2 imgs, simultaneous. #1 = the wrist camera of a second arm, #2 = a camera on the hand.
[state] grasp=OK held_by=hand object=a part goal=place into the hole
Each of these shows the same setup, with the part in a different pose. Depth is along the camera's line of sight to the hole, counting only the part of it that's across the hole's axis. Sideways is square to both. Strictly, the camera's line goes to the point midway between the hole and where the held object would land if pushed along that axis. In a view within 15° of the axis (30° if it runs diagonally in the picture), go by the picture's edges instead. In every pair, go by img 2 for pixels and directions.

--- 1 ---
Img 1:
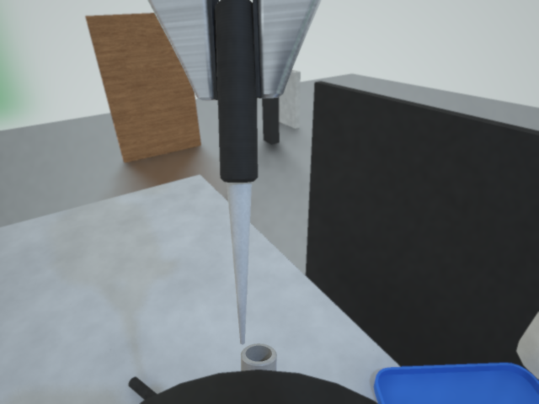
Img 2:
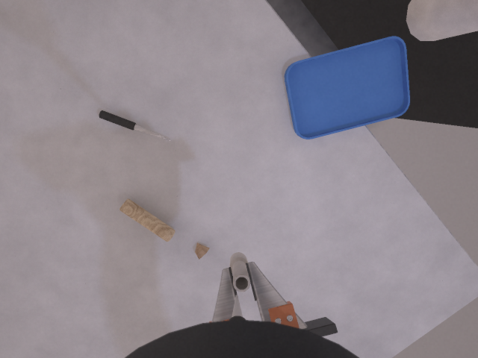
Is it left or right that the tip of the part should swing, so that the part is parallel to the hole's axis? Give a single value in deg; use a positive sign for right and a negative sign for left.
-1
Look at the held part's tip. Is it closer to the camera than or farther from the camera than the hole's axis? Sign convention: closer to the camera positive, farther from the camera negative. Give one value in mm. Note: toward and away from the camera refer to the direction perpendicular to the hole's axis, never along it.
-6
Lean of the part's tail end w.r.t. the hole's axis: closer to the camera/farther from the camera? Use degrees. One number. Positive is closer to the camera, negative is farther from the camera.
0
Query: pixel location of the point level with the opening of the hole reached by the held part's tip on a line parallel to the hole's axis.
[236, 292]
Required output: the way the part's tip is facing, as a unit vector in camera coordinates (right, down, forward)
[0.02, 0.09, 1.00]

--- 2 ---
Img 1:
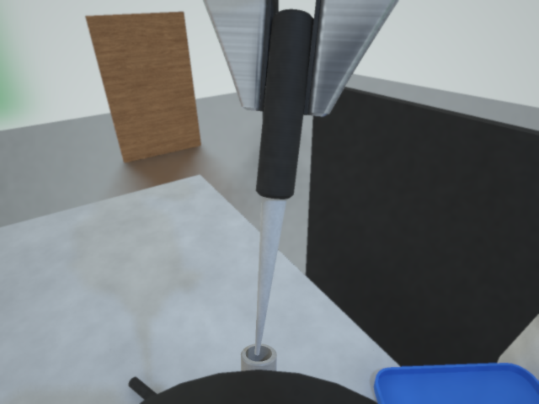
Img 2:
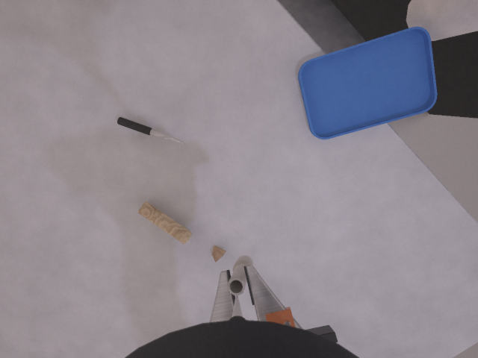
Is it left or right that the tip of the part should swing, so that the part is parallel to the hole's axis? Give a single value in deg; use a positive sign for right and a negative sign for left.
6
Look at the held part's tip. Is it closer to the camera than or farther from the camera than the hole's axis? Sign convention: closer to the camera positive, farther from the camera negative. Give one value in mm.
-4
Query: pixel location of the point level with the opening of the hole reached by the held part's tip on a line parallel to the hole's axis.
[237, 294]
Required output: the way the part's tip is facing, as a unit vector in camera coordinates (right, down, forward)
[0.02, 0.09, 1.00]

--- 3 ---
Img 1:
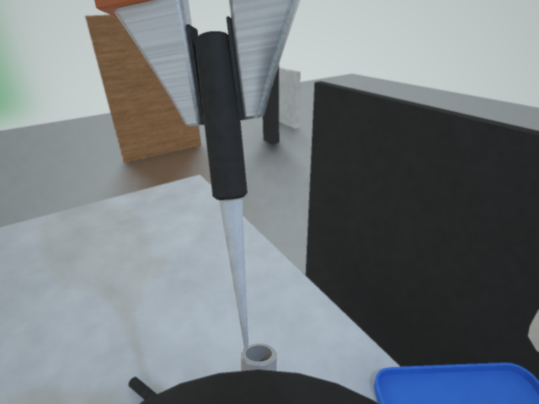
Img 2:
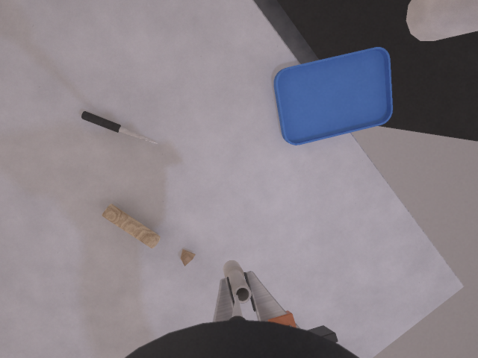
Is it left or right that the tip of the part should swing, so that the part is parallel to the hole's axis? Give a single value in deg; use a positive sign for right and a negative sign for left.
-5
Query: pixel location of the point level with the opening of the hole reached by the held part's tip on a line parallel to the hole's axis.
[236, 295]
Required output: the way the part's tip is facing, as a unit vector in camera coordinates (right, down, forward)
[0.02, 0.09, 1.00]

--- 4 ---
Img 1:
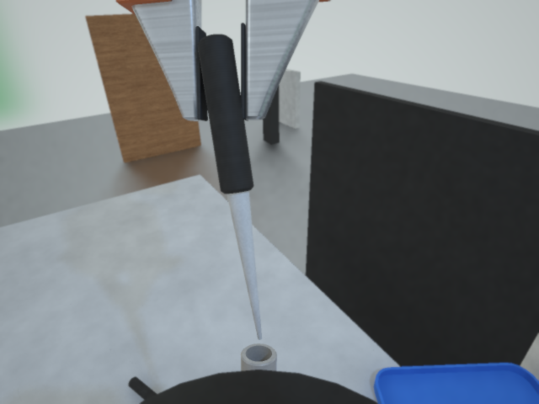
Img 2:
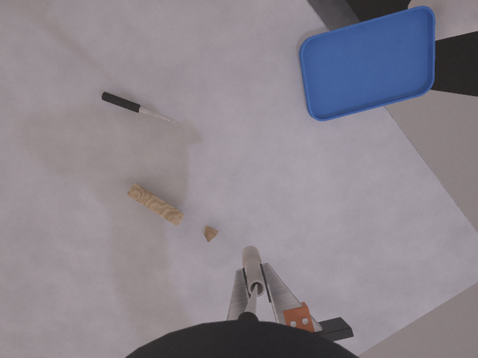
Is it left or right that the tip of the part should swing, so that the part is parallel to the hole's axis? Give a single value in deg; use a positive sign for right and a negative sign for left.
-8
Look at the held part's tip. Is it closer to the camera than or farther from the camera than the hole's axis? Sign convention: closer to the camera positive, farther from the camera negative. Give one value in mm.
3
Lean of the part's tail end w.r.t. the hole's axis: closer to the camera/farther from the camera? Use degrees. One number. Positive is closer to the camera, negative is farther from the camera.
3
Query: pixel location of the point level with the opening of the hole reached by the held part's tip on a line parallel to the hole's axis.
[256, 283]
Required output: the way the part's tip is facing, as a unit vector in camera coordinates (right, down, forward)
[0.17, -0.01, 0.99]

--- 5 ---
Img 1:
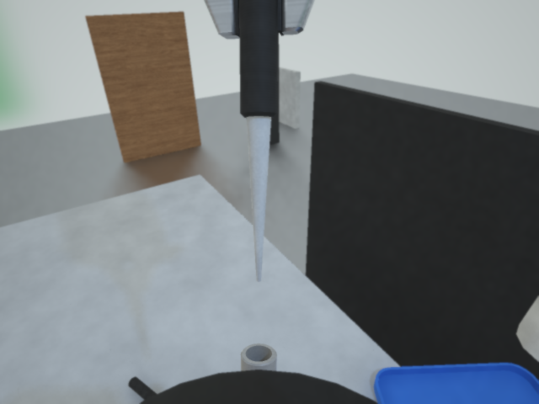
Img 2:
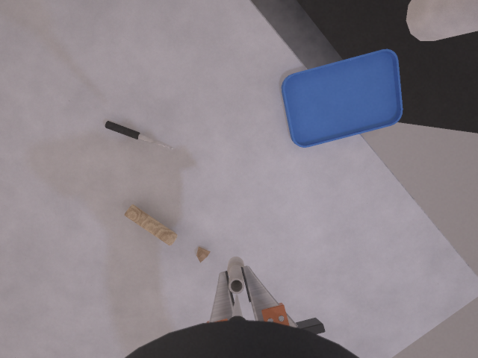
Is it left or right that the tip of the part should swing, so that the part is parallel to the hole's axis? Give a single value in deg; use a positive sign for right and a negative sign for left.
0
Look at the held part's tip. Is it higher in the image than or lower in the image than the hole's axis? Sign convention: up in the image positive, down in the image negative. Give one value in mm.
0
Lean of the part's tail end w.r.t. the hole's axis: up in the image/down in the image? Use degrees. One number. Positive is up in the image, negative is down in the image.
0
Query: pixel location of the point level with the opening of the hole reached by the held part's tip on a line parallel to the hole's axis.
[236, 286]
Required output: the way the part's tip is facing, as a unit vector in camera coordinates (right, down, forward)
[0.02, 0.09, 1.00]

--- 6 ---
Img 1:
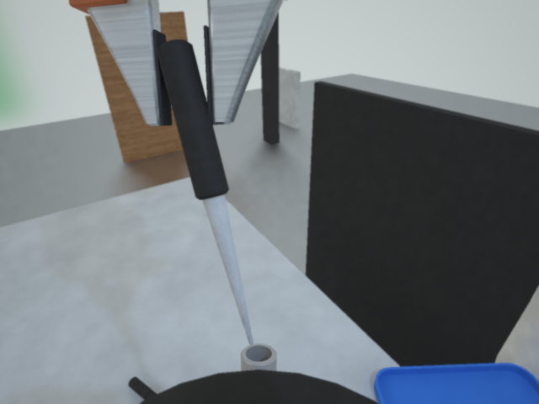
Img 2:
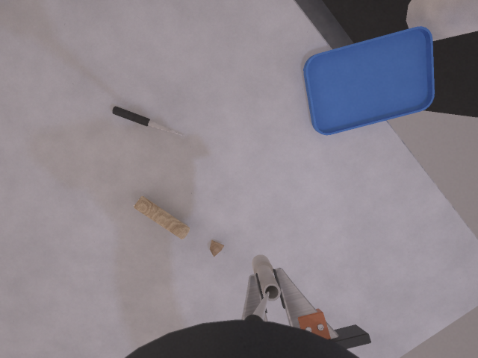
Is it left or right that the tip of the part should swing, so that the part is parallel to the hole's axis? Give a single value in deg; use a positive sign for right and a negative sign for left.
-13
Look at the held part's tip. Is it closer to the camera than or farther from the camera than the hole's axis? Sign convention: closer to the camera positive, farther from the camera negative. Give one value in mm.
1
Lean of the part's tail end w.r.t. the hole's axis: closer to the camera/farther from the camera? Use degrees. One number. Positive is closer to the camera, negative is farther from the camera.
5
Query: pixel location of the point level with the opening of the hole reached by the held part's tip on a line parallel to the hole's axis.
[267, 291]
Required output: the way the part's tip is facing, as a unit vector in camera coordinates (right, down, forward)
[0.26, 0.05, 0.96]
